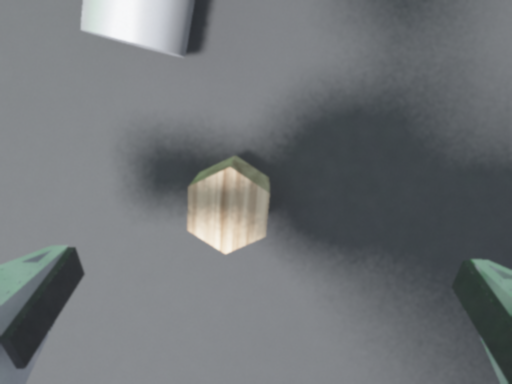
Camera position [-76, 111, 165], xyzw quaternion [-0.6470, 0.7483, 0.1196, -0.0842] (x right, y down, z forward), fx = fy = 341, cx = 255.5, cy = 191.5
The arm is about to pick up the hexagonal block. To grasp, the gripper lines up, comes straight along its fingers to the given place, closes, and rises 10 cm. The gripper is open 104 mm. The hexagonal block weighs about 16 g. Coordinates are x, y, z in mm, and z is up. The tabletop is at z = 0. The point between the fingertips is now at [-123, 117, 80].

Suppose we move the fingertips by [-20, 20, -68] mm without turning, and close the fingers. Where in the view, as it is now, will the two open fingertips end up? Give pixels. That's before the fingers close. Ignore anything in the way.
[125, 235] and [338, 242]

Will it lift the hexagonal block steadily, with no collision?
No
